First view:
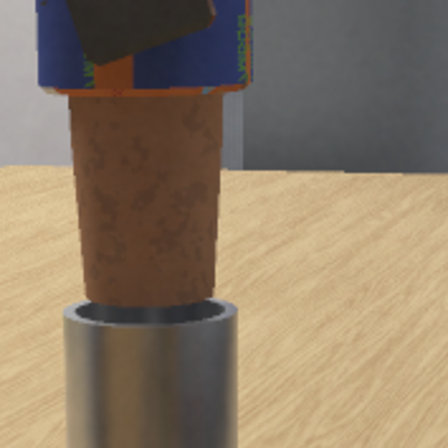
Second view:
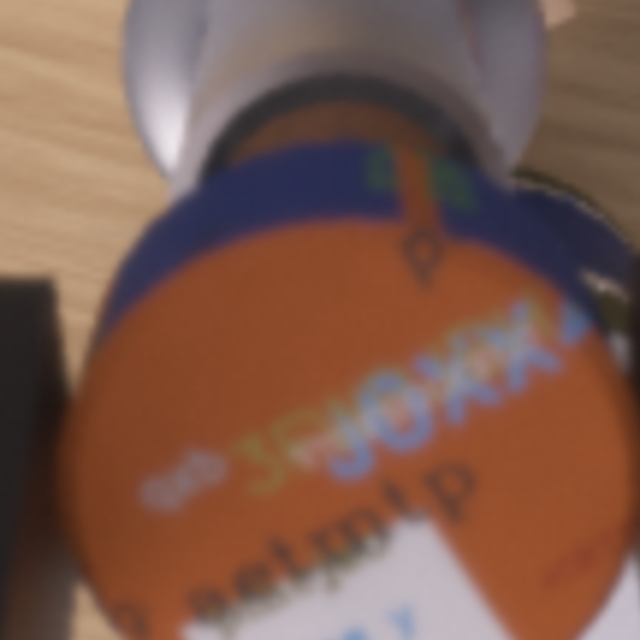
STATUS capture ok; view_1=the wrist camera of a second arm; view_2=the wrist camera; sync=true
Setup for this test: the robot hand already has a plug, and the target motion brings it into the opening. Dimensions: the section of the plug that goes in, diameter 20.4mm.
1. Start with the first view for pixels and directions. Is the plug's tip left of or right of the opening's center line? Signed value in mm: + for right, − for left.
0.0

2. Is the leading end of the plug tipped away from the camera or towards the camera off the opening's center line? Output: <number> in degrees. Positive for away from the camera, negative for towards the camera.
0
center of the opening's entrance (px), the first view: x=150, y=309
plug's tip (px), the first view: x=149, y=294
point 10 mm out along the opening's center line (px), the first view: x=148, y=237
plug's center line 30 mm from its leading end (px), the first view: x=145, y=72
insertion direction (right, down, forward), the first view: [0.02, 0.98, 0.20]
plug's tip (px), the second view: x=341, y=225
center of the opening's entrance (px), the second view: x=341, y=216
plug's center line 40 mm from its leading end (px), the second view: x=352, y=473
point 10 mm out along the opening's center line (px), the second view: x=343, y=263
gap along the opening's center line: 2.1 mm
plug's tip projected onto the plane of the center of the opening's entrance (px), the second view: x=341, y=216
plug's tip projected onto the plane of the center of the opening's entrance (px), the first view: x=150, y=309

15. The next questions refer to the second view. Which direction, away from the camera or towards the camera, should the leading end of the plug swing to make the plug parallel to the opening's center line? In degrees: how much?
0°
